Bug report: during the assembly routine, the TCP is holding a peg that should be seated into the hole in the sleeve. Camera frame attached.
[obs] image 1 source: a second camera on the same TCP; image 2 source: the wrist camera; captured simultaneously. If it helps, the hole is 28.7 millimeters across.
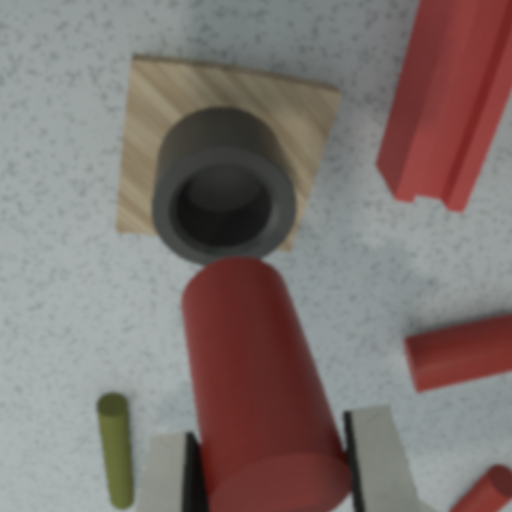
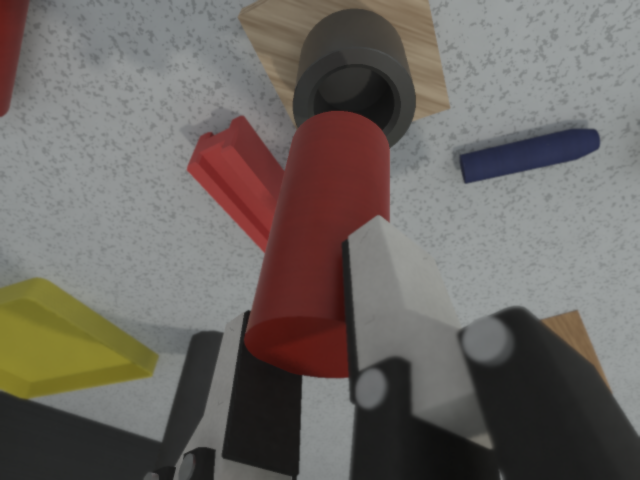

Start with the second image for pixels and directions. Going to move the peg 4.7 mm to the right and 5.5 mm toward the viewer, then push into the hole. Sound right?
No. That move goes the wrong way. Tilt the peg's tail end 4° to the right and 4° toward the viewer, pivoting on its tip. Move the peg 4.7 mm to the right and 5.5 mm away from the viewer. Then push it straight in.
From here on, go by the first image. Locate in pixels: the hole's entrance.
(224, 212)
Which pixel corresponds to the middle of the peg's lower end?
(234, 301)
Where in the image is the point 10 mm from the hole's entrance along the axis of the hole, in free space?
(225, 229)
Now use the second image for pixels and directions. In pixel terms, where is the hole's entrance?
(353, 110)
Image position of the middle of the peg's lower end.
(339, 154)
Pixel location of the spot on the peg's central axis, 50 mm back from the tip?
(321, 308)
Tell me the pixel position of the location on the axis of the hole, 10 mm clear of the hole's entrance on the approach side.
(354, 125)
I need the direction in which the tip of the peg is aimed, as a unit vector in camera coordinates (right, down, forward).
[0.11, -0.78, 0.62]
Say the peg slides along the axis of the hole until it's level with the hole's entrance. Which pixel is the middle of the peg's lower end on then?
(339, 96)
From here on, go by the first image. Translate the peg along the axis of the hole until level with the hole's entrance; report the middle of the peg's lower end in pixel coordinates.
(228, 232)
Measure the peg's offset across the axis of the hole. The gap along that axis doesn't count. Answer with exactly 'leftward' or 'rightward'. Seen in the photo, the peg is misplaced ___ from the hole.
rightward
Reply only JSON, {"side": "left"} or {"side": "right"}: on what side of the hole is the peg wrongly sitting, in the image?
{"side": "right"}
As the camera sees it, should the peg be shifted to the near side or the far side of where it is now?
the near side
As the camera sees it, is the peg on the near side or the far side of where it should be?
the far side
